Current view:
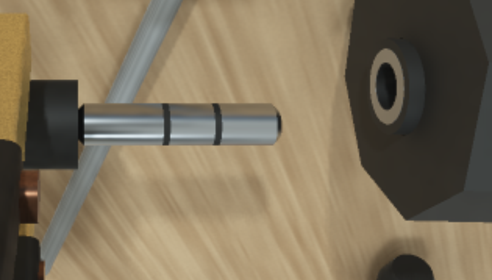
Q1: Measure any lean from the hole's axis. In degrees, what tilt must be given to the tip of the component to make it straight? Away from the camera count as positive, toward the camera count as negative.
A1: -2°

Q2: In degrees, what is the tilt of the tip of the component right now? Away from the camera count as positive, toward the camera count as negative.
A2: +2°

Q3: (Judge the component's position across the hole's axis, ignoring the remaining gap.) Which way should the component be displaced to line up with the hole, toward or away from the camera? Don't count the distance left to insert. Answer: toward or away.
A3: toward

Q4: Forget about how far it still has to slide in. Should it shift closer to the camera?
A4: Yes

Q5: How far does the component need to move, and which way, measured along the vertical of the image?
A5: 5.7 mm toward the top
